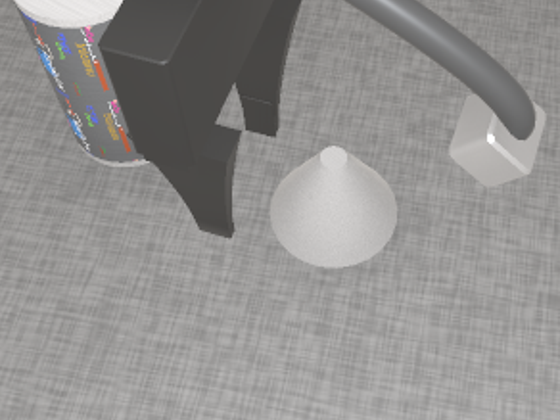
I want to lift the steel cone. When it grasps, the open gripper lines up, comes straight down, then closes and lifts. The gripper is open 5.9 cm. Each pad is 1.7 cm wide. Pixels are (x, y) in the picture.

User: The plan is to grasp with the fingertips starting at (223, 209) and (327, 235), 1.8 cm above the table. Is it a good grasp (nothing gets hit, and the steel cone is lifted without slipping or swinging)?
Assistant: No.
